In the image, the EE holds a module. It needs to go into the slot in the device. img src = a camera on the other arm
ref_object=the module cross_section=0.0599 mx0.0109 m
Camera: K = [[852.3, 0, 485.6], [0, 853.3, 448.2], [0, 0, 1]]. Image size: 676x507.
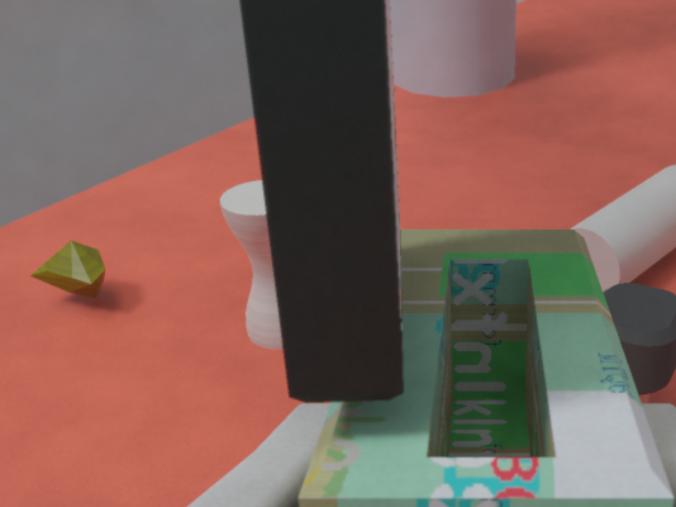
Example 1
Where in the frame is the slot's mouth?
x=490, y=334
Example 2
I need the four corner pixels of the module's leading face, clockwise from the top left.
x=339, y=236, x=391, y=235, x=389, y=400, x=306, y=403
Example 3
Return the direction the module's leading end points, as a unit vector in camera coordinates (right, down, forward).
[0.00, 0.87, 0.50]
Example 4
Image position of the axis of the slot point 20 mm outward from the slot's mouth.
x=490, y=173
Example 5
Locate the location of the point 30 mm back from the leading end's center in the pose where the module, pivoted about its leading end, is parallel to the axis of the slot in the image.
x=338, y=37
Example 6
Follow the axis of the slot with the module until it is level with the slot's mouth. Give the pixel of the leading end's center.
x=361, y=330
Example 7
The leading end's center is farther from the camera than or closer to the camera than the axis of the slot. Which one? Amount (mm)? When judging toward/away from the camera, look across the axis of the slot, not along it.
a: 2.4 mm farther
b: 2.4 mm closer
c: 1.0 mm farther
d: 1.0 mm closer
a
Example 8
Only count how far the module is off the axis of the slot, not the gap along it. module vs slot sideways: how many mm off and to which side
16.5 mm, left
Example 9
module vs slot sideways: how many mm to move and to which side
16.5 mm, right
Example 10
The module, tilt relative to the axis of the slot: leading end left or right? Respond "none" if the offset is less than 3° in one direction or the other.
none
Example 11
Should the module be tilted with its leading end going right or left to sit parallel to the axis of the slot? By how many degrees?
0°
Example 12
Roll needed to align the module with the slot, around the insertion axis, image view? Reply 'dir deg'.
cw 5
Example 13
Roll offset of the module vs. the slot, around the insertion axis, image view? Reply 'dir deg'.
ccw 5
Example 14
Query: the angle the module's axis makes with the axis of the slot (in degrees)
0°
